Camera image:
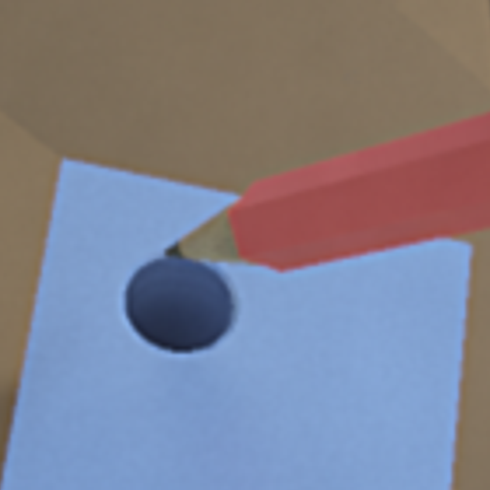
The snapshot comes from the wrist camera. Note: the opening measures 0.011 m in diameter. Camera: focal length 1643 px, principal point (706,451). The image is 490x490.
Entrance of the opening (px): (179,302)
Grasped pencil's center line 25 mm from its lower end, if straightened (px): (197,132)
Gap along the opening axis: 6.2 mm

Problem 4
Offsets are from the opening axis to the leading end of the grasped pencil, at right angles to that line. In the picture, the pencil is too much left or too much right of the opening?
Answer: Too much left

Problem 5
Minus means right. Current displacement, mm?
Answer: 2.3 mm

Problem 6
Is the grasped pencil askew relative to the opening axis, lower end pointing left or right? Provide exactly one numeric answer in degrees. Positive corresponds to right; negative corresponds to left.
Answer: -24

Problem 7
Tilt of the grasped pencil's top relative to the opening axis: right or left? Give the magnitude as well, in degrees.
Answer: 24 deg right
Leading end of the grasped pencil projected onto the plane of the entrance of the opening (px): (161,277)
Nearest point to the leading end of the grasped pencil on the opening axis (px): (186,277)

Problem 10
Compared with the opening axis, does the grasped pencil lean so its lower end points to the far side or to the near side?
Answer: Far side

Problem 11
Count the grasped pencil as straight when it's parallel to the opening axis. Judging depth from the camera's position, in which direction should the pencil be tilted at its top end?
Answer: Away from the camera's position

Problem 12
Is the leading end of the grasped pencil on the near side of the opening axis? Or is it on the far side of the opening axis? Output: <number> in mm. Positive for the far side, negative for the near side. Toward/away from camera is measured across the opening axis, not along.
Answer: +2.2

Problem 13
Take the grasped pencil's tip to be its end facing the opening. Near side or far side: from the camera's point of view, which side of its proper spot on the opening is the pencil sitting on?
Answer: Far side
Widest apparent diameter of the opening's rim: 112 px
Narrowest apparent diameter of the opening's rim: 96 px
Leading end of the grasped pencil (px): (168,252)
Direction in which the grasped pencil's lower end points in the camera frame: [-0.70, 0.03, 0.71]
